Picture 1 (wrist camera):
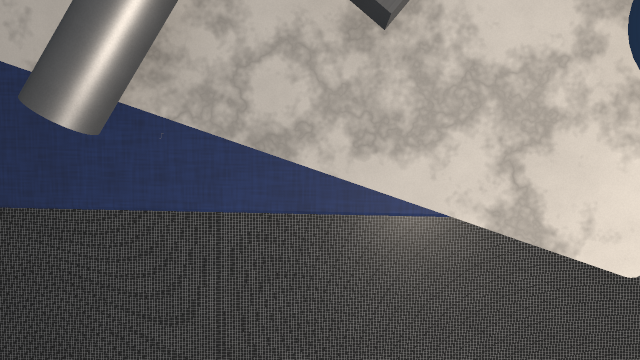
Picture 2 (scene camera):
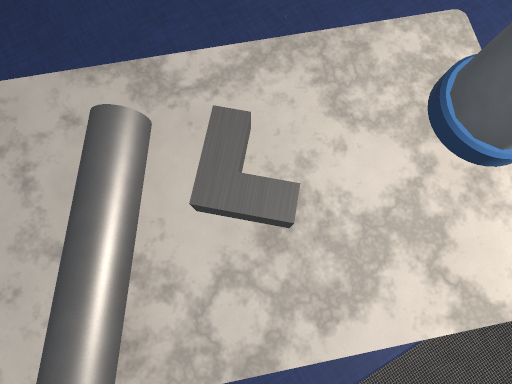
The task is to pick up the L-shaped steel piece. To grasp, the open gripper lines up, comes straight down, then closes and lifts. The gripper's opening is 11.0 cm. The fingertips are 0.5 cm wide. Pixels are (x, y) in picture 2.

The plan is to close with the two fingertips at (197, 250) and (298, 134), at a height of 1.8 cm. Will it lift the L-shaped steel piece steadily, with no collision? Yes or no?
No
